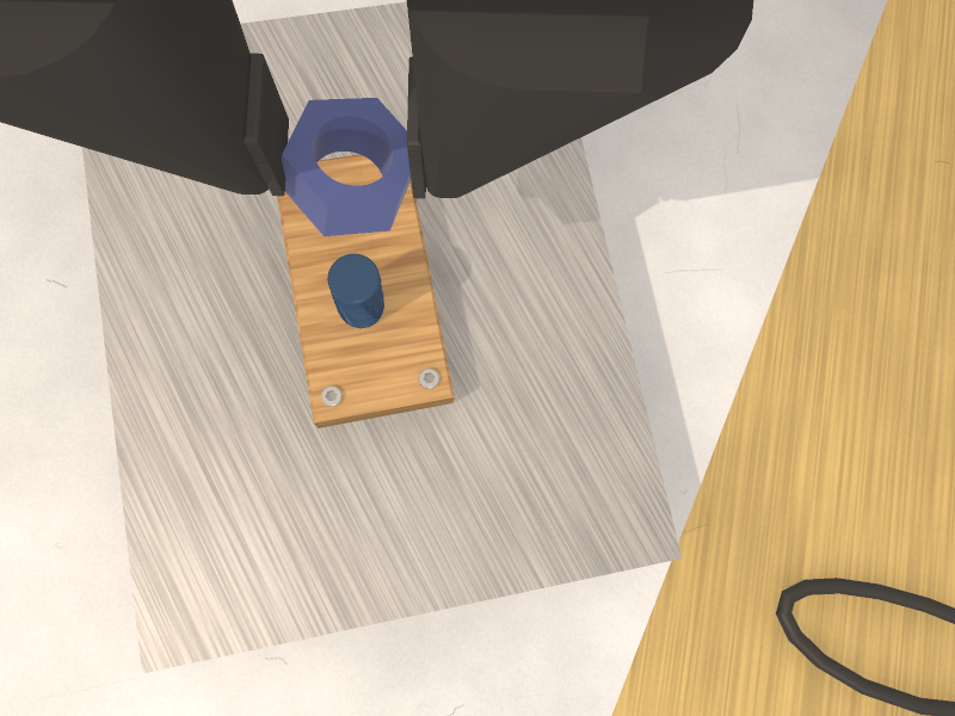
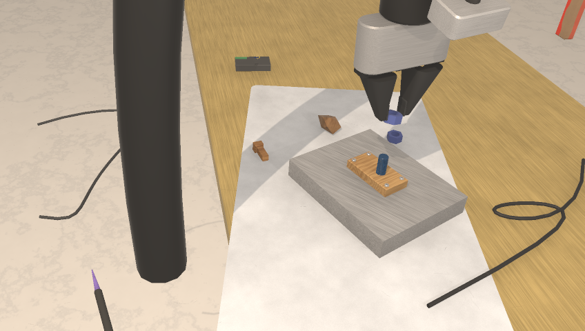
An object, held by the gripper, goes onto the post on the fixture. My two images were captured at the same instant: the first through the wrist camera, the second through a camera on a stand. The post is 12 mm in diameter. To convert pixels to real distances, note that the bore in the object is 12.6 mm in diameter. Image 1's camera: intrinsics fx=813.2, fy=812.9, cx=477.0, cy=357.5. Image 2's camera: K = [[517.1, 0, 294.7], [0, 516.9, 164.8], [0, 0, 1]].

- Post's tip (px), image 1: (353, 277)
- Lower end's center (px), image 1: (347, 183)
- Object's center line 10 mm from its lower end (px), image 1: (353, 151)
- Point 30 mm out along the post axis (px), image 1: (341, 229)
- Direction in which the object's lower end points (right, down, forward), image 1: [-0.23, 0.32, 0.92]
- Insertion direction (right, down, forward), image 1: [-0.07, 0.20, 0.98]
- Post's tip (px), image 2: (383, 156)
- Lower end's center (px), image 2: (391, 121)
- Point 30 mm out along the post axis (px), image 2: (388, 134)
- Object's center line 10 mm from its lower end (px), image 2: (393, 113)
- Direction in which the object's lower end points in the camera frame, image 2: [-0.15, 0.89, 0.44]
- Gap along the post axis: 45 mm
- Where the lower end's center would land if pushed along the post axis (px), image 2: (384, 154)
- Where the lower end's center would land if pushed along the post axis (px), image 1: (364, 266)
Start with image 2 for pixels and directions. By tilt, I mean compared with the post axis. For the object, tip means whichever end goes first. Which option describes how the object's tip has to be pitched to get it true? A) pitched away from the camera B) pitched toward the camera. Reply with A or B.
A
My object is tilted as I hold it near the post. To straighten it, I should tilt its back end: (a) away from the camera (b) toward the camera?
b
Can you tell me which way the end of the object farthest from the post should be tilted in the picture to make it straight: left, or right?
Left
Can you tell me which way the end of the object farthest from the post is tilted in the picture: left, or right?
Right
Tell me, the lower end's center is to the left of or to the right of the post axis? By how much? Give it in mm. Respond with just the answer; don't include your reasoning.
0 mm
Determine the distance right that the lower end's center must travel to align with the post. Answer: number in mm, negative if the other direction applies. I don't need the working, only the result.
0
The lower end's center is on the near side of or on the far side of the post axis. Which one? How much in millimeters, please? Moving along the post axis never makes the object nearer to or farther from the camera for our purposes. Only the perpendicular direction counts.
Far side, 4 mm
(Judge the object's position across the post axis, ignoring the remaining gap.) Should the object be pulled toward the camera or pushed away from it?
pulled
